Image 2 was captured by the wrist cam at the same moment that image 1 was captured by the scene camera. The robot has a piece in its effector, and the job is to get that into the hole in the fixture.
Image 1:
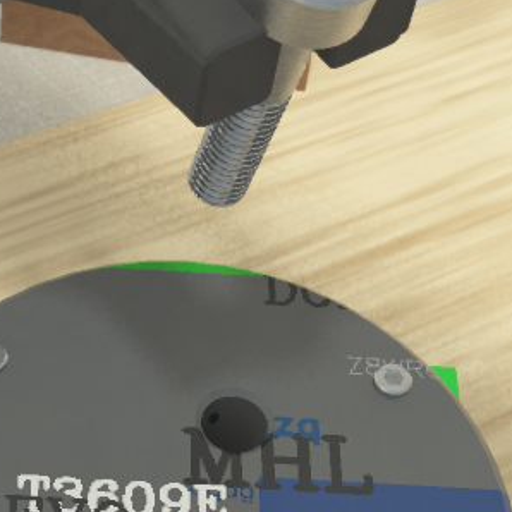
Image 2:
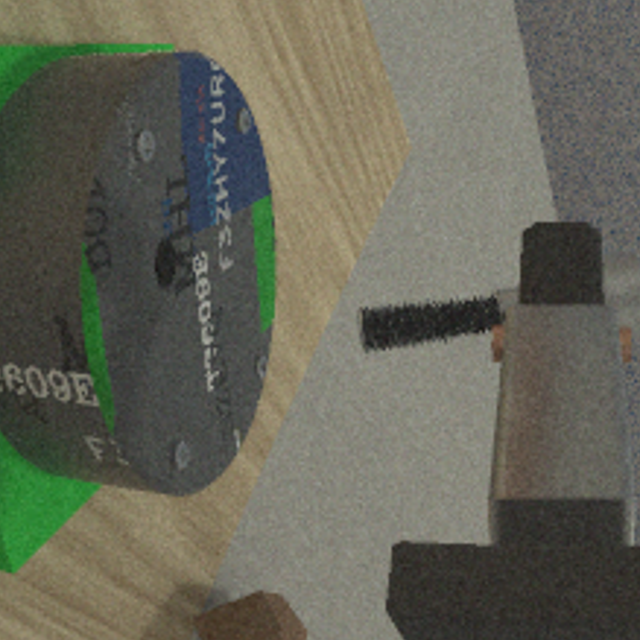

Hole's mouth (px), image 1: x=235, y=420
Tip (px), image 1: x=217, y=181
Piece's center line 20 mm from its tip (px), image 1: x=257, y=91
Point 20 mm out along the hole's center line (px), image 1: x=255, y=338
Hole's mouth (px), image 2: x=169, y=263
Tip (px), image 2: x=362, y=330
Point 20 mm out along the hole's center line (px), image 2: x=267, y=268
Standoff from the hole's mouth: 39.4 mm
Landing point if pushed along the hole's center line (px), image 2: x=149, y=318
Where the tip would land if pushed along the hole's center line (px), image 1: x=182, y=360
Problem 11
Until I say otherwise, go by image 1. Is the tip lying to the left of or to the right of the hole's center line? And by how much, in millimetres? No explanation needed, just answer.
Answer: 9.1 mm left
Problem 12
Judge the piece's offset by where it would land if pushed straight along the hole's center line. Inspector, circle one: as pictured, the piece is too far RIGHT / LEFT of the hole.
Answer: Left
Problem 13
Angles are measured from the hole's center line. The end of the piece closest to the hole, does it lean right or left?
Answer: It leans left.
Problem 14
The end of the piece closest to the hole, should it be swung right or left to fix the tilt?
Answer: It should be swung right.
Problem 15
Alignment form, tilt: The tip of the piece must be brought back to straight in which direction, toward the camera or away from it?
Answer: The tip must be brought back 7° toward the camera.
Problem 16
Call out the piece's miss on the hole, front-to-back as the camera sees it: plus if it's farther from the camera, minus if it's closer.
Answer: +8.3 mm
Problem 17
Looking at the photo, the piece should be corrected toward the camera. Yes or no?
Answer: Yes
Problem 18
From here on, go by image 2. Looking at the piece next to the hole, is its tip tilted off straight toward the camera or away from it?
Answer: Its tip is tilted off toward the camera.
